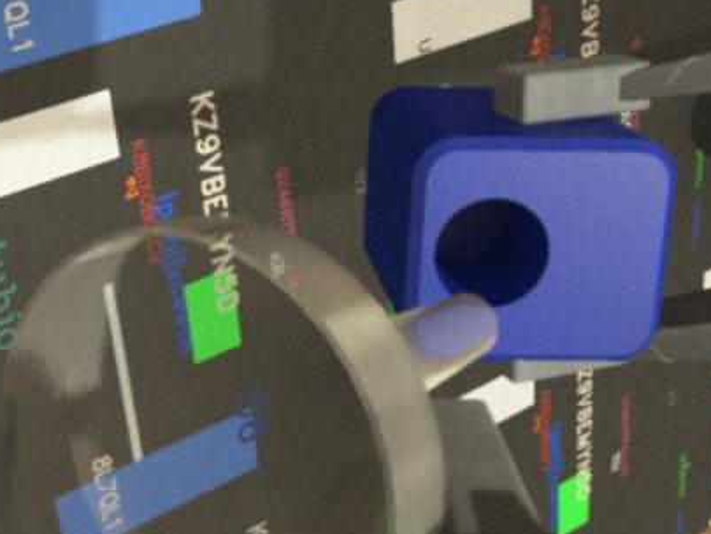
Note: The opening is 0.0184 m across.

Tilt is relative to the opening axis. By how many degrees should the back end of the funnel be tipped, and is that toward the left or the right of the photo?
37°, toward the right.

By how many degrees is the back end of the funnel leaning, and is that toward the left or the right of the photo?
37°, toward the left.

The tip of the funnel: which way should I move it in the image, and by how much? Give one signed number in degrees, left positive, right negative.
37°

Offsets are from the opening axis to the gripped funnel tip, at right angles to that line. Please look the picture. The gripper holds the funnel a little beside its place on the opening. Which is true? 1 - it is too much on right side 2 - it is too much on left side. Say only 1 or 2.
2

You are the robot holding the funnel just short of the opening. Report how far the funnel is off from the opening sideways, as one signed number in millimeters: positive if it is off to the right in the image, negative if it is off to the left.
-6.8 mm

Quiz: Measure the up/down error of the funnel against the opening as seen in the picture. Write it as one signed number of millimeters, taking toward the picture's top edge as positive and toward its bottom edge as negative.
-6.3 mm

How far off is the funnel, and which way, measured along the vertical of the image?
6.3 mm toward the bottom

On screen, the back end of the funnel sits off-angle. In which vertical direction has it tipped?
Up

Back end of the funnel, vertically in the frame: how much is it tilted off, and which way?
7°, up

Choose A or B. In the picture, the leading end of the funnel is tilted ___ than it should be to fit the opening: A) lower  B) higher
A
